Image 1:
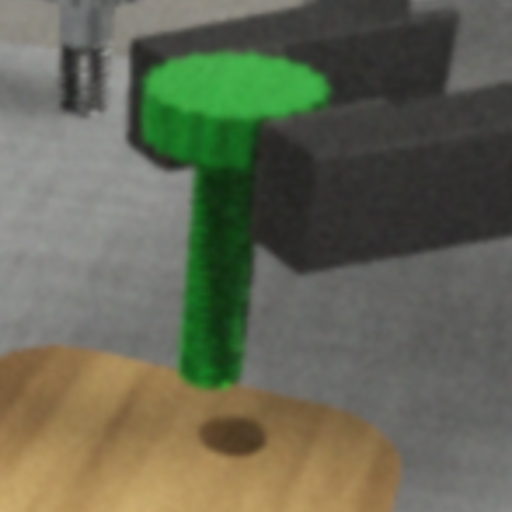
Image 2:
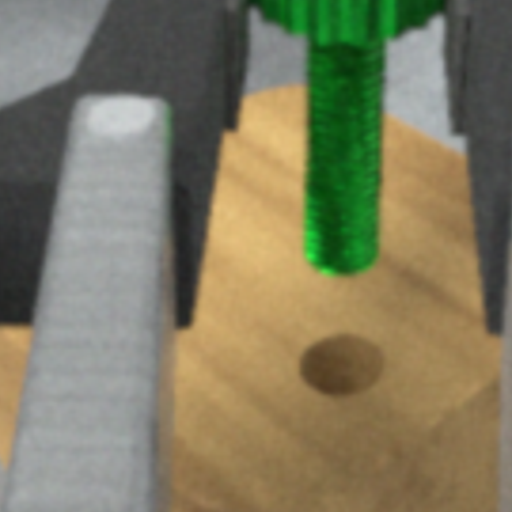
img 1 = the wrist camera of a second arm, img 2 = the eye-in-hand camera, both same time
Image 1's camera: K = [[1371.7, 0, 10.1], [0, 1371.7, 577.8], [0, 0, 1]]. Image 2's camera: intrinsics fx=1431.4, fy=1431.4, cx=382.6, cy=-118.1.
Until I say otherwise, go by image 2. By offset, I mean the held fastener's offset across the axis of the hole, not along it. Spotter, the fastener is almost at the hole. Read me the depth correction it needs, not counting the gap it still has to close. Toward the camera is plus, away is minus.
+4.4 mm
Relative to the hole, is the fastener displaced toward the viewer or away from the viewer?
Away from the viewer
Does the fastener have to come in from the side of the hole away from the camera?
Yes
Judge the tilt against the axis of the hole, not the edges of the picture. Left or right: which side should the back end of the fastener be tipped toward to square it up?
Left
